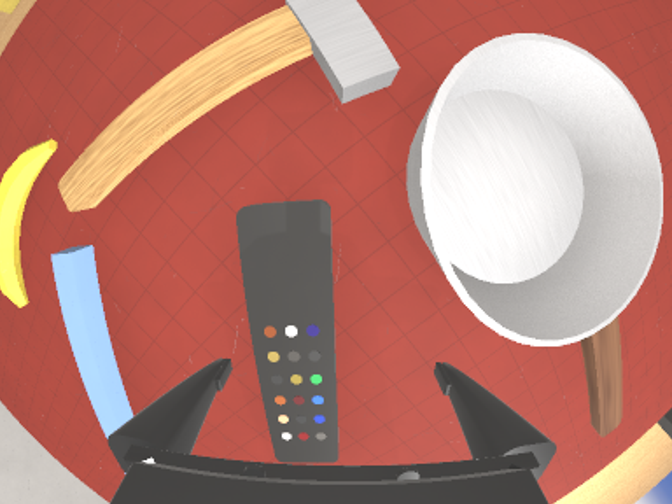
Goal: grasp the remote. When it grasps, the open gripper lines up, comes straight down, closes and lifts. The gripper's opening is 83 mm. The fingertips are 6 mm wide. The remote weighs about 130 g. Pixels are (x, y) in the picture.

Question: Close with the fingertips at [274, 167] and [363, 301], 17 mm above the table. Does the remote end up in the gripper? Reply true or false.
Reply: false
